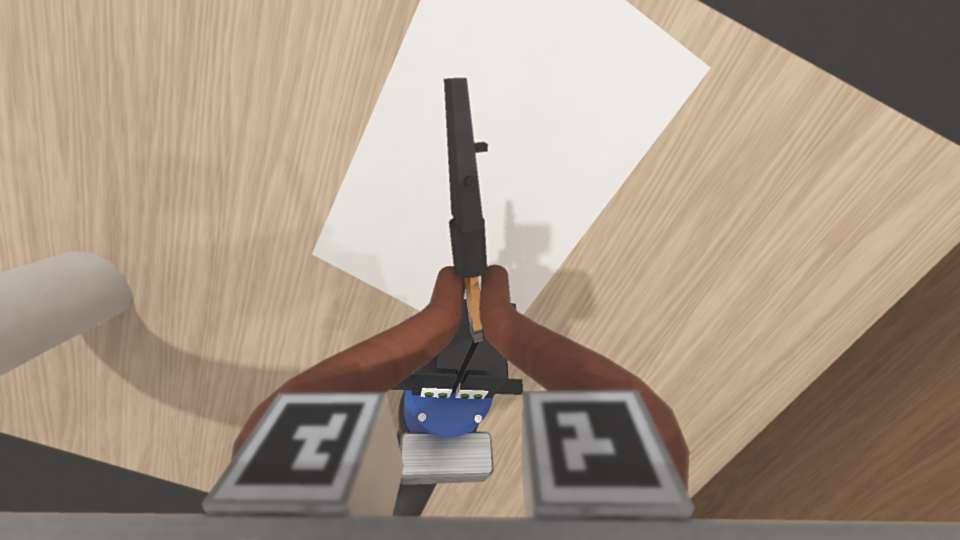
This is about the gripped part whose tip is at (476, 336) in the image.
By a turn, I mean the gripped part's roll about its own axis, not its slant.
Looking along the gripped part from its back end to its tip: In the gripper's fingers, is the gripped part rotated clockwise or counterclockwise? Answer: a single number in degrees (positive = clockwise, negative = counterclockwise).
-18

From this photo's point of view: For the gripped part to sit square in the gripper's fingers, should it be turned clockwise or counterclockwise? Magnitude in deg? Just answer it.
18 degrees clockwise

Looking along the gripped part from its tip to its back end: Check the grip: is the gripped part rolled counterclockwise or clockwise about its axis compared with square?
clockwise

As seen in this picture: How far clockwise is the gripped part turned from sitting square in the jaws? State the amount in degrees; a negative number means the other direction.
-18
